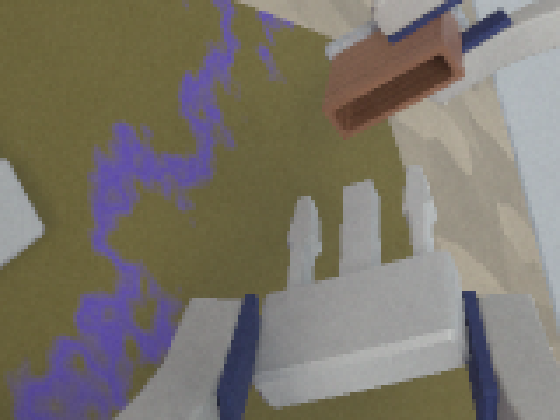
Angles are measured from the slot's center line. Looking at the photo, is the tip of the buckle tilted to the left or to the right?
To the left.
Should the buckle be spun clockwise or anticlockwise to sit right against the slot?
anticlockwise
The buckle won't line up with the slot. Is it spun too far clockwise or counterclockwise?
It's spun 13° too far clockwise.
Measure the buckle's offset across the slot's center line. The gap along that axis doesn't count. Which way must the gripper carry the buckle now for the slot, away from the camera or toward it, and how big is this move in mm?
Toward the camera, 3.9 mm.
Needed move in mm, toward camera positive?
3.9 mm
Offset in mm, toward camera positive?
-3.9 mm
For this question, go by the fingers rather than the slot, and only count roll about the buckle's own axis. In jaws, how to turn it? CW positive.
+18°
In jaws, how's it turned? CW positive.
-18°
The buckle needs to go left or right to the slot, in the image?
Right
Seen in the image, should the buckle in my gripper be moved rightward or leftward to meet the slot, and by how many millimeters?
Rightward, 4.1 mm
